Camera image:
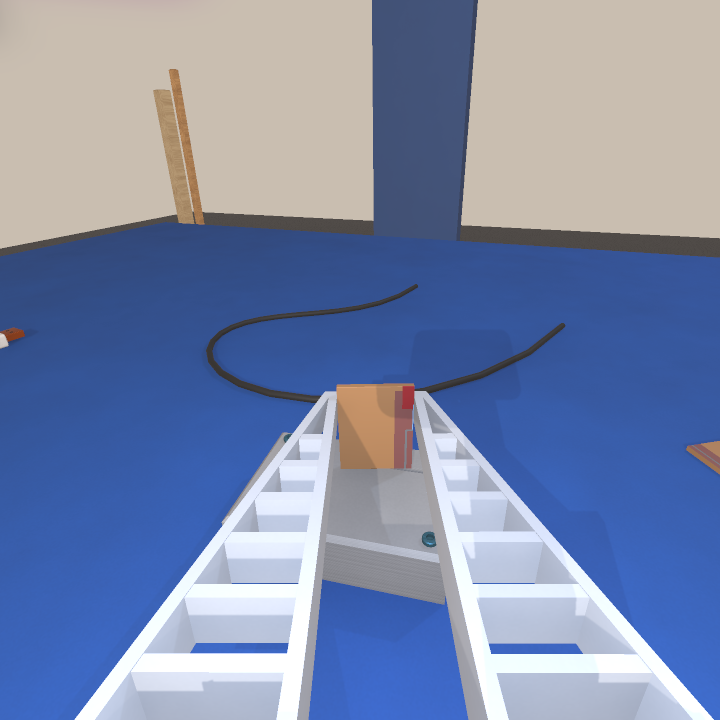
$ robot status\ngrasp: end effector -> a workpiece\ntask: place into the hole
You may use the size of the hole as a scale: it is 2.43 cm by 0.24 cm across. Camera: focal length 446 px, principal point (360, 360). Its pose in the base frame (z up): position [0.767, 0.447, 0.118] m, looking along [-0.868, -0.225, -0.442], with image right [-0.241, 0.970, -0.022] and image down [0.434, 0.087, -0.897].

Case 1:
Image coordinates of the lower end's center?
(376, 467)

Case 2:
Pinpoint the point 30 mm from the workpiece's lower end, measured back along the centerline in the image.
(375, 390)

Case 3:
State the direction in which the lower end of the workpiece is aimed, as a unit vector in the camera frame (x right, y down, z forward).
[0.02, 0.90, 0.44]

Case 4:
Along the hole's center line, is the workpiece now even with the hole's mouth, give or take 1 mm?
yes

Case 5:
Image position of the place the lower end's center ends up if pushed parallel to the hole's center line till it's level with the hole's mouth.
(376, 467)

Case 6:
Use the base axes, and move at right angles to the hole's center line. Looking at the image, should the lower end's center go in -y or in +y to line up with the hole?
+y

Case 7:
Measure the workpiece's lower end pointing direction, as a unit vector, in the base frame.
[0.00, 0.00, -1.00]

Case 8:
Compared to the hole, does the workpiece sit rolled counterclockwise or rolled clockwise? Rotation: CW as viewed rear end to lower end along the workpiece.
counterclockwise

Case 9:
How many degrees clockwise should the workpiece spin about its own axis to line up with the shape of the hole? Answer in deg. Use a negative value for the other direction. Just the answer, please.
13

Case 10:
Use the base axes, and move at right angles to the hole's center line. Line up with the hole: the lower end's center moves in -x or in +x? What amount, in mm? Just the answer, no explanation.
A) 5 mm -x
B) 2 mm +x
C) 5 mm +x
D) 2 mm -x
D

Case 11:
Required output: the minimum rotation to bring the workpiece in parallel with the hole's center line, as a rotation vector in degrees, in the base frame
[0, 0, 0]
